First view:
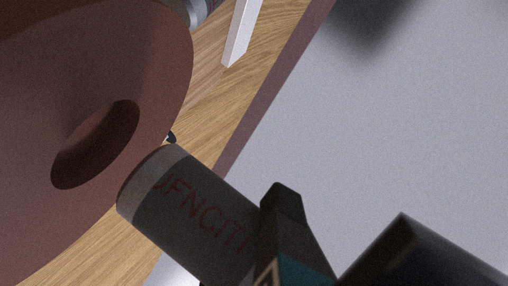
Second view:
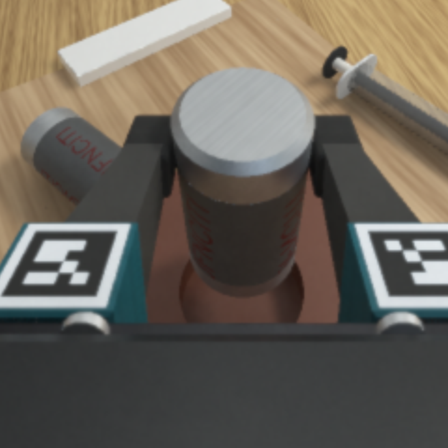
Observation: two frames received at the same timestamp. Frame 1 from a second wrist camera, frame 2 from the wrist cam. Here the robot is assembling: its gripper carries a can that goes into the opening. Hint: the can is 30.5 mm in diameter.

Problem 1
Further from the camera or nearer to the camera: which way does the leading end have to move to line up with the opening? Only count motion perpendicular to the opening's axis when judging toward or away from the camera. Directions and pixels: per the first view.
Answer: Nearer
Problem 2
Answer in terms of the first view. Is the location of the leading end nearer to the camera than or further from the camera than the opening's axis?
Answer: Further
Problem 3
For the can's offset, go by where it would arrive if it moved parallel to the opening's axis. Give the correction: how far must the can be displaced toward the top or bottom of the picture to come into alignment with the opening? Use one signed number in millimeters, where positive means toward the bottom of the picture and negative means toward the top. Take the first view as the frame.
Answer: +1.7 mm
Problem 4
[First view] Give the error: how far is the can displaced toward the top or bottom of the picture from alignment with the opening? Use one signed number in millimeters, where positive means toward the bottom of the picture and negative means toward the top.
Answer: -1.7 mm
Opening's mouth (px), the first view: (99, 145)
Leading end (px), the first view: (145, 174)
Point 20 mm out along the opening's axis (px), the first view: (143, 180)
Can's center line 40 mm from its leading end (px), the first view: (235, 247)
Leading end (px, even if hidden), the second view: (242, 247)
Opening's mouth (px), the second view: (241, 287)
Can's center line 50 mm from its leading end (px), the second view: (242, 137)
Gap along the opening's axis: 18.1 mm
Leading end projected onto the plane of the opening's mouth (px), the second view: (242, 276)
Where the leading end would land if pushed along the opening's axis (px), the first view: (106, 143)
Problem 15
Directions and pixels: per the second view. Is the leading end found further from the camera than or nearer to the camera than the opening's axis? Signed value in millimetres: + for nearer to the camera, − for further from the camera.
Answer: -3.5
